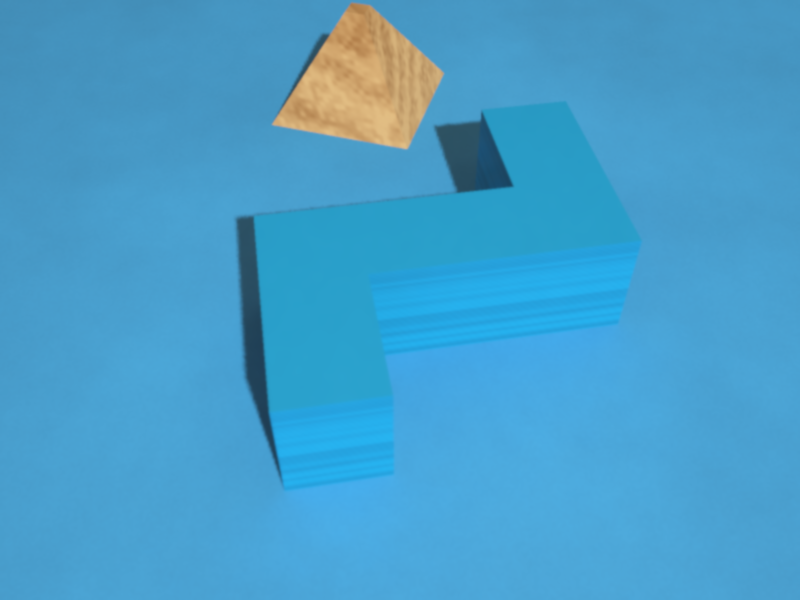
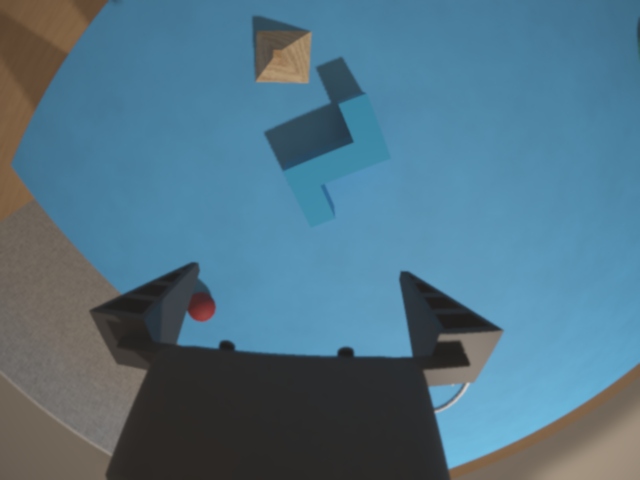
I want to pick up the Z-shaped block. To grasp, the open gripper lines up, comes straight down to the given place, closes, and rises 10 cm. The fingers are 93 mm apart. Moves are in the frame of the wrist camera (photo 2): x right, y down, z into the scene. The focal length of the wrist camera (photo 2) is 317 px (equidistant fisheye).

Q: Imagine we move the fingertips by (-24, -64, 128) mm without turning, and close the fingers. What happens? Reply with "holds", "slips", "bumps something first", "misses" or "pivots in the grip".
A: holds

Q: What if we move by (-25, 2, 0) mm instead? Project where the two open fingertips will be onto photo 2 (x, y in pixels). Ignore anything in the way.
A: (153, 269) and (345, 279)

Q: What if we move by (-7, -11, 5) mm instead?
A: (189, 243) and (382, 250)

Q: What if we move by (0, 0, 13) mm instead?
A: (207, 264) and (392, 272)

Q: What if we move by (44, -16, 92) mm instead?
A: (303, 235) and (425, 240)
